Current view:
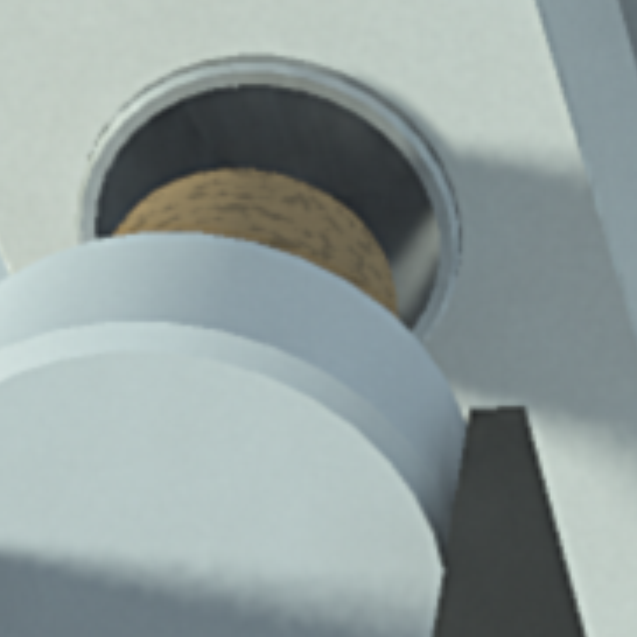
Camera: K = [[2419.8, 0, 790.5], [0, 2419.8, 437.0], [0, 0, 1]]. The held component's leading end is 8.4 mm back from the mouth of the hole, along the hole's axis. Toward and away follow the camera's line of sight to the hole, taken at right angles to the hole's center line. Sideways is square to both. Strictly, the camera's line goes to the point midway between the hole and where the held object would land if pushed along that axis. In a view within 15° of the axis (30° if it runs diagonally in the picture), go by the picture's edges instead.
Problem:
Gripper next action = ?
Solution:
It's lined up and straight, so slide it straight in.

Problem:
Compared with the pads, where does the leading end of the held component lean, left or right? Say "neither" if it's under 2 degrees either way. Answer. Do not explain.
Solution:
neither

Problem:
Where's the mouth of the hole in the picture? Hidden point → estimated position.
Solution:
(268,243)

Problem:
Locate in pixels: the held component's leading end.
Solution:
(250,303)

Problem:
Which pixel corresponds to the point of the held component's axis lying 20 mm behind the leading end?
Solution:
(198,481)

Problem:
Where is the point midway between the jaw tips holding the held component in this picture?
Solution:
(196,461)

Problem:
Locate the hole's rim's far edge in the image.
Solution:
(228,383)

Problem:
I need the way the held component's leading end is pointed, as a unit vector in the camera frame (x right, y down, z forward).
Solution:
[-0.06, -0.51, 0.86]

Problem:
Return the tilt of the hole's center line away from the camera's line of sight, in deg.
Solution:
27

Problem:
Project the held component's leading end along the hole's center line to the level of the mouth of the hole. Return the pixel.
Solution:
(268,240)

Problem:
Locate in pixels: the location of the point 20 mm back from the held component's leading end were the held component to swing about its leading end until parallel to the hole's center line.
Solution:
(199,480)

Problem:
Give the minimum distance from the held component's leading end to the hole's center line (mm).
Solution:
0.2
